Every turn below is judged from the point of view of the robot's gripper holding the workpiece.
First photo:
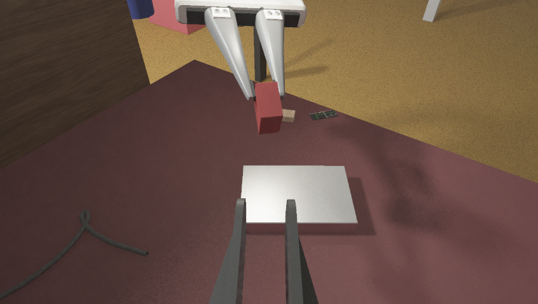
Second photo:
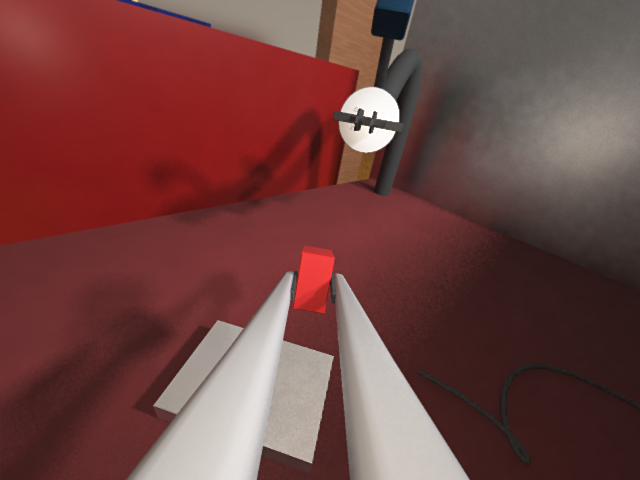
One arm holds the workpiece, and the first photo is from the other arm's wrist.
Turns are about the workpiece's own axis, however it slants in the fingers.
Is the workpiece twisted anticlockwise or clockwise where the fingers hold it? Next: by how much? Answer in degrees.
7° clockwise
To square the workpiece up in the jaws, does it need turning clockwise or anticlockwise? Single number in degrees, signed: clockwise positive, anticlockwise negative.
-7
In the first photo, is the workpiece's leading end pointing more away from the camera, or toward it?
Toward
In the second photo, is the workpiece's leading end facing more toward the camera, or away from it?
Away
